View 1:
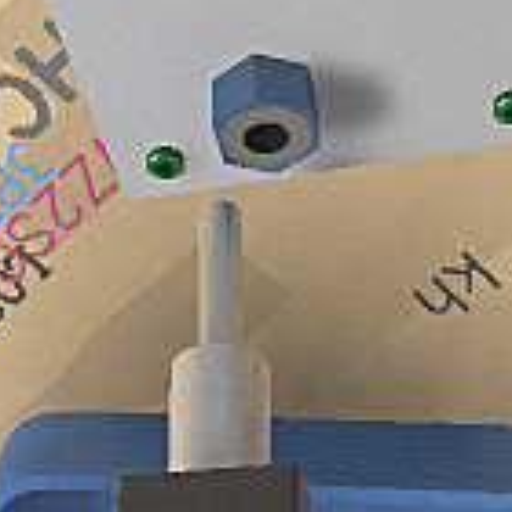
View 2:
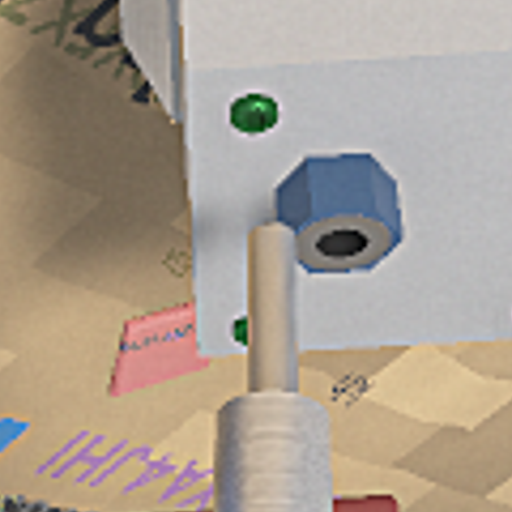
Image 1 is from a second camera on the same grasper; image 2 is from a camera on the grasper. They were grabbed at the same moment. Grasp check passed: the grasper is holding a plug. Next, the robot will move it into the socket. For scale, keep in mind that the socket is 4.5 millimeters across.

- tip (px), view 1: (220, 207)
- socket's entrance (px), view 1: (266, 138)
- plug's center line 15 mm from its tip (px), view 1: (220, 339)
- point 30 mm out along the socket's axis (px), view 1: (276, 406)
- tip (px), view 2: (272, 231)
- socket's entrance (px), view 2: (342, 243)
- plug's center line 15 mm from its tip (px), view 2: (272, 387)
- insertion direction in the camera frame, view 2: [-0.02, -0.85, 0.53]
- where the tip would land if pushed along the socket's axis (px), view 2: (269, 209)
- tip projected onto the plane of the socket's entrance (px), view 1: (220, 189)

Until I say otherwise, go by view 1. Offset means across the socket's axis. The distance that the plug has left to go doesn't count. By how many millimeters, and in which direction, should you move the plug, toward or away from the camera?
7.3 mm toward the camera

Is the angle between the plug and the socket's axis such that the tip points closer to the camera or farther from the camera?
closer

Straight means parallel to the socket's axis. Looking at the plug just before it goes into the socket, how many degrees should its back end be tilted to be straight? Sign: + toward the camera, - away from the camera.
+5°

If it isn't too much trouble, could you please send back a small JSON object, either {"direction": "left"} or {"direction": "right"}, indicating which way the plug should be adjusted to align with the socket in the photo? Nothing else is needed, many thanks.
{"direction": "right"}

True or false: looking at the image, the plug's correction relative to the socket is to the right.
True
